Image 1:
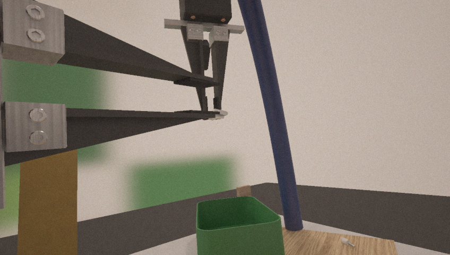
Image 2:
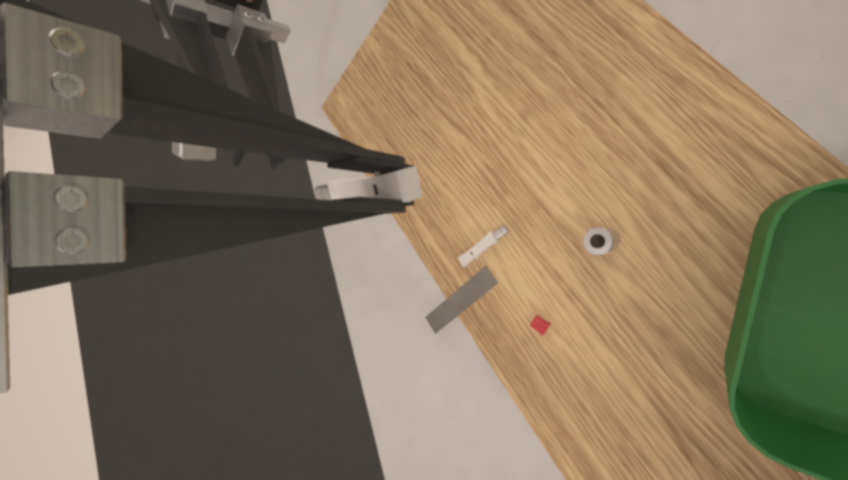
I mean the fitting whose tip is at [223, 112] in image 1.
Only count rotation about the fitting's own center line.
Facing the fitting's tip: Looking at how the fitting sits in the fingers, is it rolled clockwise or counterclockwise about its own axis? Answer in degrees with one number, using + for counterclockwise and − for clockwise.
-17

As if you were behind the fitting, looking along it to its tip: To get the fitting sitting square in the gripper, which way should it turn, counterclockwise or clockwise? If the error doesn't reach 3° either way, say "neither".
clockwise

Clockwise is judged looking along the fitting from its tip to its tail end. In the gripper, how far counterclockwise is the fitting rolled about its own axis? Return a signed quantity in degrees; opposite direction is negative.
-17
